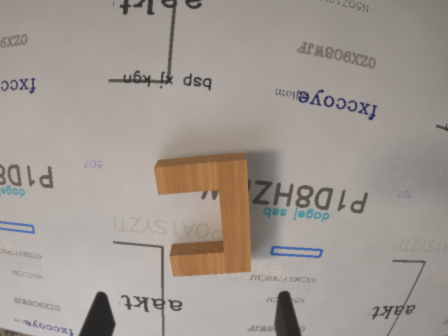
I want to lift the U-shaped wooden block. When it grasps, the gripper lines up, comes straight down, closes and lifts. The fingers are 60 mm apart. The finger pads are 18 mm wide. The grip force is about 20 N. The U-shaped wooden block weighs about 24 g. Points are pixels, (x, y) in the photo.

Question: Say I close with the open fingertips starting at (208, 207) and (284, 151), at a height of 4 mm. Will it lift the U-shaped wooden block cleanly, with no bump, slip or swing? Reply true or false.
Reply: true
